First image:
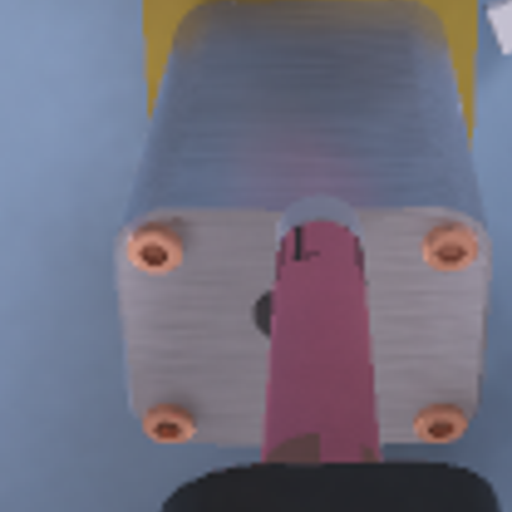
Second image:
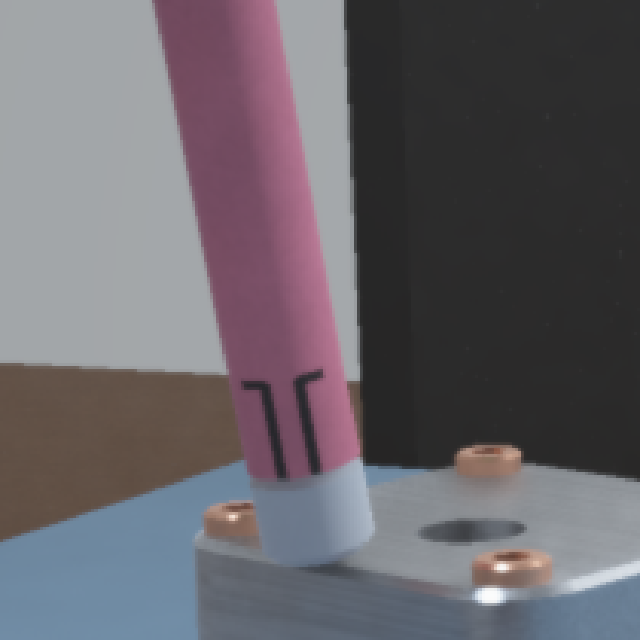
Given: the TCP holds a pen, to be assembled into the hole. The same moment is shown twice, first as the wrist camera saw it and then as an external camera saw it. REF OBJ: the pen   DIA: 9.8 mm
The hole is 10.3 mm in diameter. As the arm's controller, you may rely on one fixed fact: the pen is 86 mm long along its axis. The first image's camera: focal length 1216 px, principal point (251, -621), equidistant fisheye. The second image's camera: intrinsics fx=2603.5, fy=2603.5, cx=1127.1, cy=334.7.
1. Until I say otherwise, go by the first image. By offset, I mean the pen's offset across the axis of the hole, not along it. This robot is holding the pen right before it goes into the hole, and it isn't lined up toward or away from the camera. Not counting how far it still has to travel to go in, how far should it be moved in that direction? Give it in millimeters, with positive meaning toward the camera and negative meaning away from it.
-15.4 mm
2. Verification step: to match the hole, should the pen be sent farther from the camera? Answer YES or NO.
YES
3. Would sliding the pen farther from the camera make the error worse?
No
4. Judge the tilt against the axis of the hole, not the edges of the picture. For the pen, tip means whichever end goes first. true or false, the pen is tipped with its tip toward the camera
false
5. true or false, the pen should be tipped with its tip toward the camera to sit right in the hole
true
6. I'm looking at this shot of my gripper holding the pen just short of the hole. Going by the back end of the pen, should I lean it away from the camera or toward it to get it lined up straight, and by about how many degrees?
Away from the camera, 9°
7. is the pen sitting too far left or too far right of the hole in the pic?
too far right
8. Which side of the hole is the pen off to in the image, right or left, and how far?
Right, 2.8 mm
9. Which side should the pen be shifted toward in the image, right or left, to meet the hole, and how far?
Left, 2.8 mm
